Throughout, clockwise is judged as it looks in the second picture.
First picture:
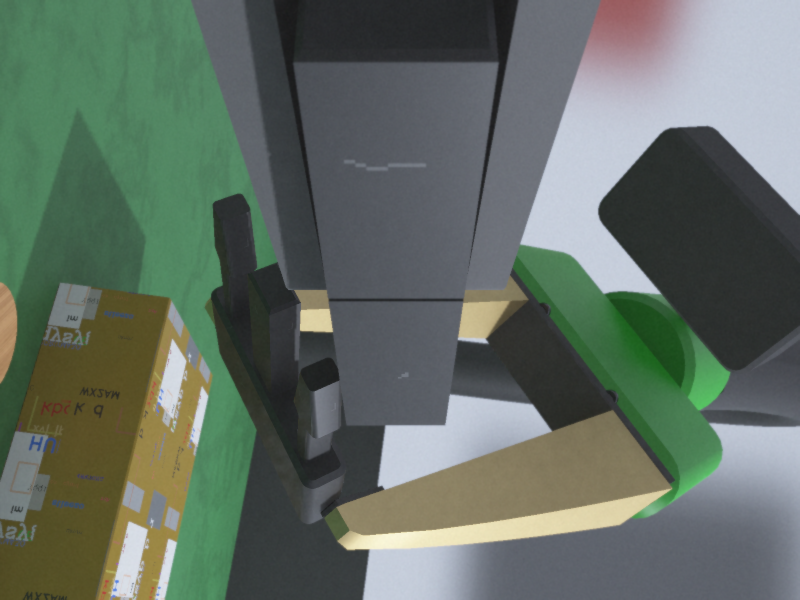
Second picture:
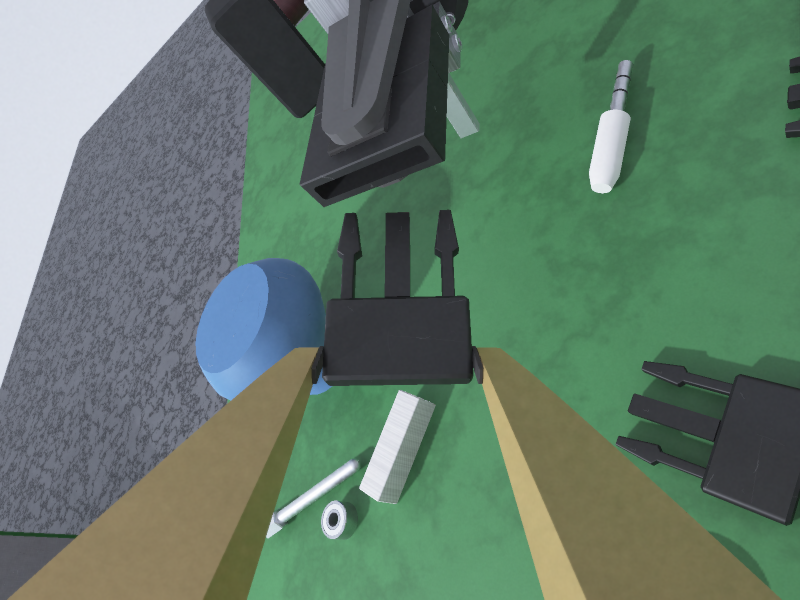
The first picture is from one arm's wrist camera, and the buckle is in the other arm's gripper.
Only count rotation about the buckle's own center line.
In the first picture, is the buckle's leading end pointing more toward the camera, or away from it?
toward
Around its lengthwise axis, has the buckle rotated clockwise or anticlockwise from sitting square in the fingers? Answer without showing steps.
anticlockwise
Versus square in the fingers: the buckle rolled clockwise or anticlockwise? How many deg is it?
anticlockwise, 3°
